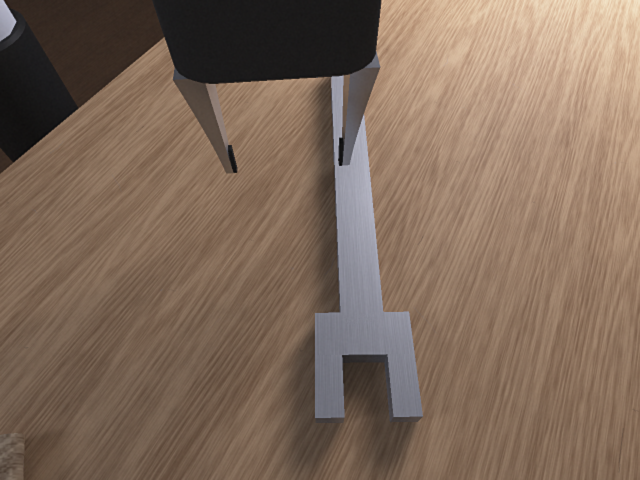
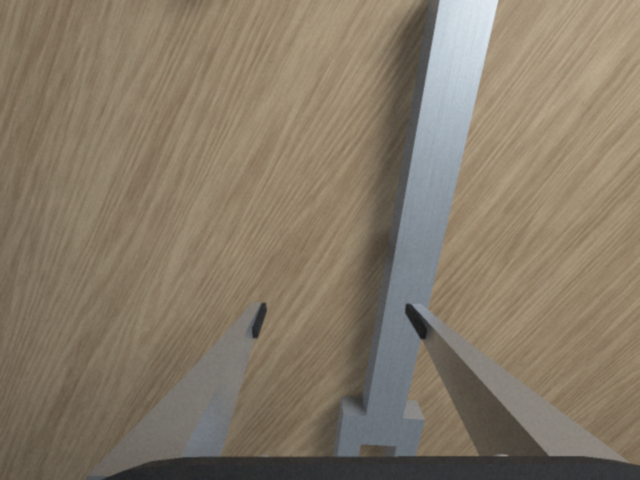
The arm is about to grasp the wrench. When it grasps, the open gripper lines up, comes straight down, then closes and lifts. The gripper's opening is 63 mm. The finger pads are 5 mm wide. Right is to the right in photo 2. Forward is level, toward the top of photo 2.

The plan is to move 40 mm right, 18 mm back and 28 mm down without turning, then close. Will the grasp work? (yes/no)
yes

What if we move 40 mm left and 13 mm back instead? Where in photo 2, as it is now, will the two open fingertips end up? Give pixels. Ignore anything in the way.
(181, 331) and (316, 332)

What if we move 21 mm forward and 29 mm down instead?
(273, 244) and (390, 246)

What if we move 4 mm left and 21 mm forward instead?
(254, 263) and (399, 264)
